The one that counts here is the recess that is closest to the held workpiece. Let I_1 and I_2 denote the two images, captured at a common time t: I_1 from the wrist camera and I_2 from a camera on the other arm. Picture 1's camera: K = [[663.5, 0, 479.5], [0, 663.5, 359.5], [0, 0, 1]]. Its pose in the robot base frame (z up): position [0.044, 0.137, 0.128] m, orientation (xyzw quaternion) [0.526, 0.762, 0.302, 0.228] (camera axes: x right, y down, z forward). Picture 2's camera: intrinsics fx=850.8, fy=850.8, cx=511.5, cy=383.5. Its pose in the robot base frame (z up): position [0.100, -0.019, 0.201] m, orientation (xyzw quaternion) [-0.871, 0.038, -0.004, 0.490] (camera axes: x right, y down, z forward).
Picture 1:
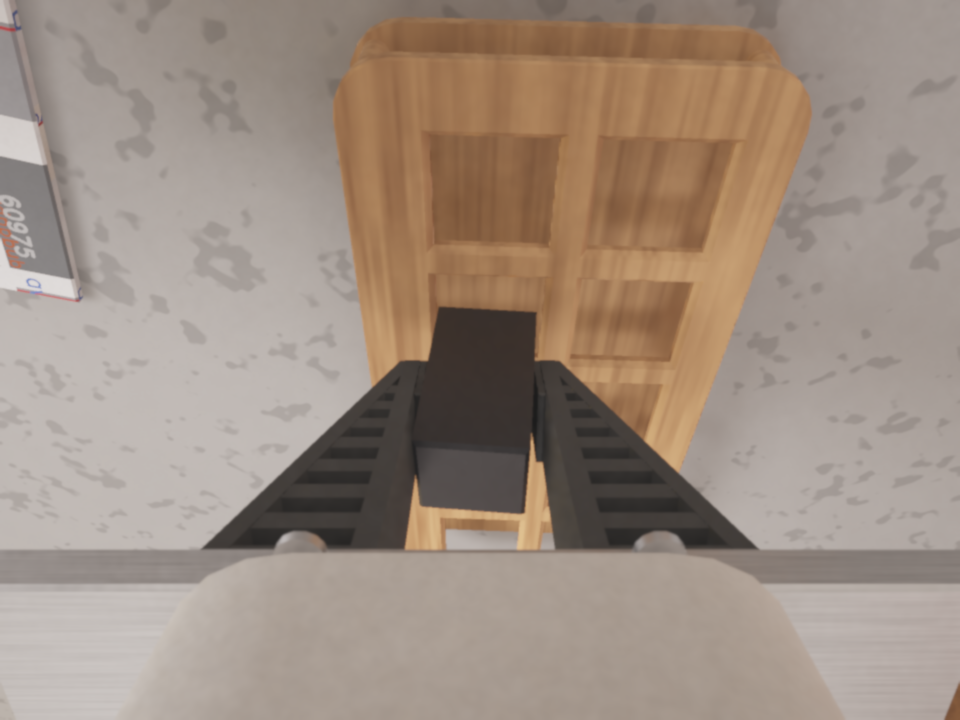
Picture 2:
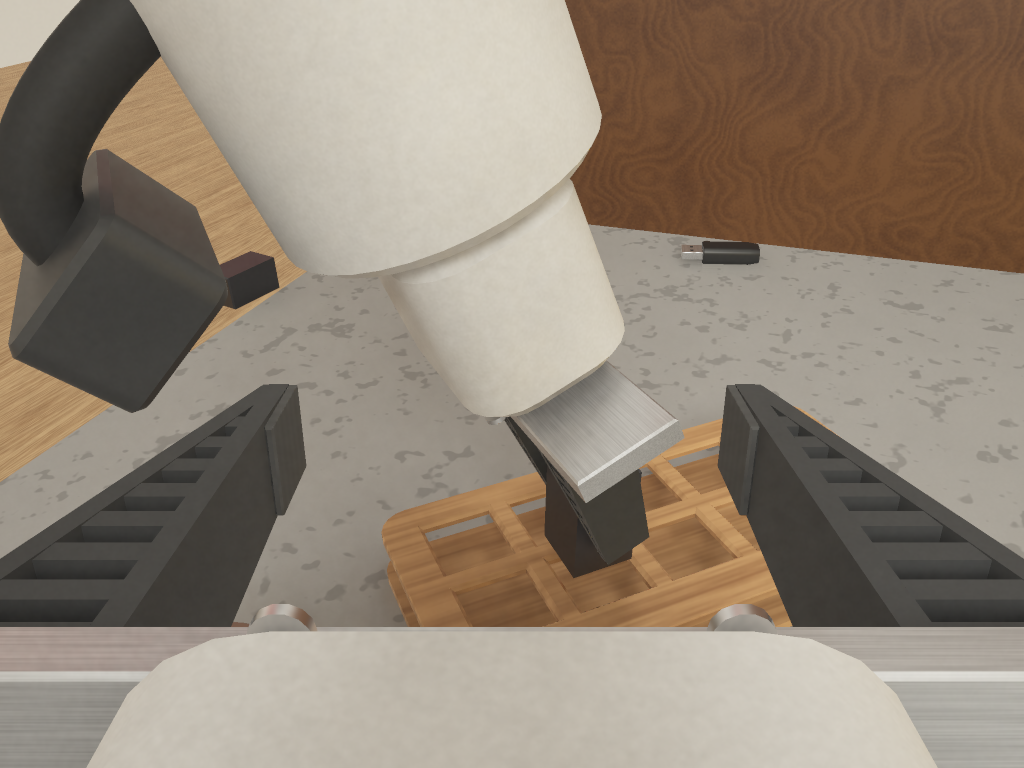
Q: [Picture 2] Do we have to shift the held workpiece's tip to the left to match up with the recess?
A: no
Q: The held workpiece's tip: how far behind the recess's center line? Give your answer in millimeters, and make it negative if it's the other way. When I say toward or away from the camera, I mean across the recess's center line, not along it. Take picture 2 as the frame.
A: -2.2
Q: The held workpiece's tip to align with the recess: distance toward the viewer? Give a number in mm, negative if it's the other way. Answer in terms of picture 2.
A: -2.2
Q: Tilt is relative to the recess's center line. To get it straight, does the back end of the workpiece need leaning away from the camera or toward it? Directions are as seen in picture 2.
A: Away from the camera
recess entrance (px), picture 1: [489, 322]
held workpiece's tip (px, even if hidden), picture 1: [487, 341]
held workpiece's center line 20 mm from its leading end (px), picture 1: [478, 418]
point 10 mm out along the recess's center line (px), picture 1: [487, 354]
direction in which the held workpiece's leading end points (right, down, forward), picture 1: [0.09, -0.71, 0.70]
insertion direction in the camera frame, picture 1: [0.03, -0.70, 0.71]
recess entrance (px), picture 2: [598, 571]
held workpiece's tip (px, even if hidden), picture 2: [587, 548]
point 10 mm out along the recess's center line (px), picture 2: [599, 546]
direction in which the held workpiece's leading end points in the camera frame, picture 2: [-0.01, 0.83, 0.56]
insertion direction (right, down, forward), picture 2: [0.03, 0.85, 0.52]
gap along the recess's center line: 10.8 mm
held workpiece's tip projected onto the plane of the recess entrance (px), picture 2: [586, 575]
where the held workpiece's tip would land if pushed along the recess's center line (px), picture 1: [488, 307]
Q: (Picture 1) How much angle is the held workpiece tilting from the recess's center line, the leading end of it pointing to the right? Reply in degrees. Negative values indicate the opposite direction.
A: 3
